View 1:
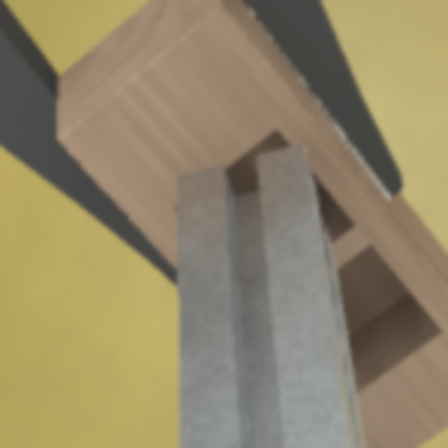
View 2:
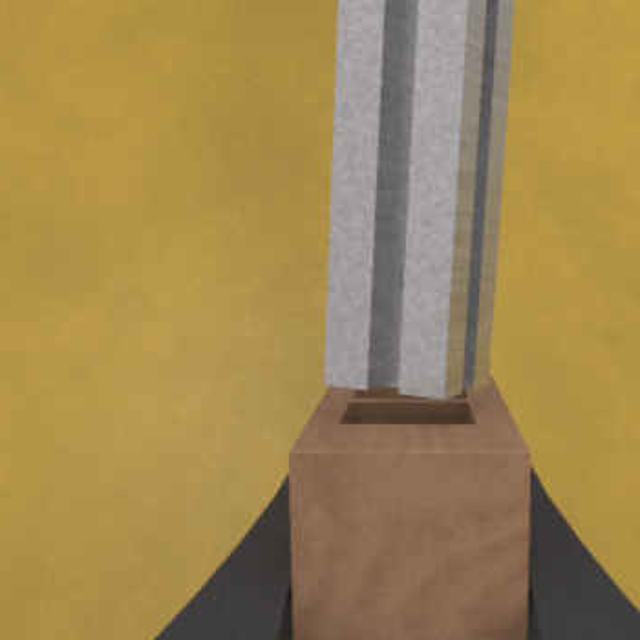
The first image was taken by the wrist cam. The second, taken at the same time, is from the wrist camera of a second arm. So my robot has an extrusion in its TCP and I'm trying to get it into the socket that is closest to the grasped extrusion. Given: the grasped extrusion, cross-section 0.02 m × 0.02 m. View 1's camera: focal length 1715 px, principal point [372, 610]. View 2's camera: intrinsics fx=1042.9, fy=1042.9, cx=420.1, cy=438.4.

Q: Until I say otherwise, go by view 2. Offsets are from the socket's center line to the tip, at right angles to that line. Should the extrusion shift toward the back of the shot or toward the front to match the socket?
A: Toward the back
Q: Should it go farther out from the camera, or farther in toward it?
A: Farther out from the camera, 2.7 mm.
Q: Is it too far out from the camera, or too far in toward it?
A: Too far in toward the camera, 2.7 mm.
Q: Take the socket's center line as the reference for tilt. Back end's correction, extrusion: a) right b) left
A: b
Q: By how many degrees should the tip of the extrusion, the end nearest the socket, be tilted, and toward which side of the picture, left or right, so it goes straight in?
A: 3.1° to the right
